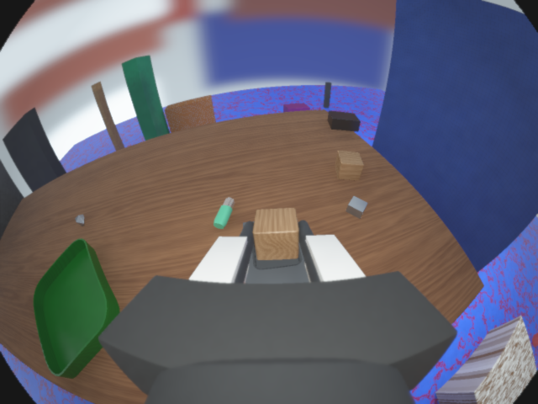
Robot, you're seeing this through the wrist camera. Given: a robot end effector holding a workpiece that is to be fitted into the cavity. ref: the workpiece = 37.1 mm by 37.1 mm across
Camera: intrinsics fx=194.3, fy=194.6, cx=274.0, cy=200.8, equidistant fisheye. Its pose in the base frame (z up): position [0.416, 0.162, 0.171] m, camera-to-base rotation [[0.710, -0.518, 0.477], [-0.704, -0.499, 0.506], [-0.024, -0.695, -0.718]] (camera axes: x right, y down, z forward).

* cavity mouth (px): [275, 246]
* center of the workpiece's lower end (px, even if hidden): [277, 246]
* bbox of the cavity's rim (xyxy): [252, 227, 300, 268]
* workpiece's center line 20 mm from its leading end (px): [276, 229]
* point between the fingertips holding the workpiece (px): [276, 230]
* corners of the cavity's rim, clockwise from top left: [252, 231], [292, 227], [300, 262], [255, 268]
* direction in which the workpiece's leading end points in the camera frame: [0.06, 0.88, 0.48]
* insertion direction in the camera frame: [0.02, 0.70, 0.72]
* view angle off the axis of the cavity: 30.7°
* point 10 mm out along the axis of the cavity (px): [275, 241]
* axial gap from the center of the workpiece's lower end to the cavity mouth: 6 mm
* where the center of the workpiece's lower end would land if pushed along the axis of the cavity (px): [277, 249]
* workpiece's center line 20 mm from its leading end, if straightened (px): [277, 234]
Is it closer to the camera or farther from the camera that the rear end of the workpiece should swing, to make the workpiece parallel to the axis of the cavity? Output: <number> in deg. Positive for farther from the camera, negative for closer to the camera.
-17.4
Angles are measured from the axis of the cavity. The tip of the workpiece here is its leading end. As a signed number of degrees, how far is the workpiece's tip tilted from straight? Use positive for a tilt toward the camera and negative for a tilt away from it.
+17.4°
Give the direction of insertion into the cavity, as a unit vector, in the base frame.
[0.00, 0.00, -1.00]
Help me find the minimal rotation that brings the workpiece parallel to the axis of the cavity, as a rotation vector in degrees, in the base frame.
[14, -11, 0]
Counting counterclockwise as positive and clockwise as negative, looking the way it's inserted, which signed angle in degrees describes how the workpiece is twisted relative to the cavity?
-6.8°
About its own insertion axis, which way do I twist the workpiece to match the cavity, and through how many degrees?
Counterclockwise, through 6.8 degrees.
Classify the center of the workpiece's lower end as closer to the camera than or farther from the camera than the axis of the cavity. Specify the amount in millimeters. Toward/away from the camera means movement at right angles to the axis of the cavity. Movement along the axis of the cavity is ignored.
3 mm closer
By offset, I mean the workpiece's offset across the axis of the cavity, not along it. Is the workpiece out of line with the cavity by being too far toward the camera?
Yes
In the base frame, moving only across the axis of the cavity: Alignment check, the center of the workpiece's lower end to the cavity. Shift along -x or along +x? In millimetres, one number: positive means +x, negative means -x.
1
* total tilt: 17.5°
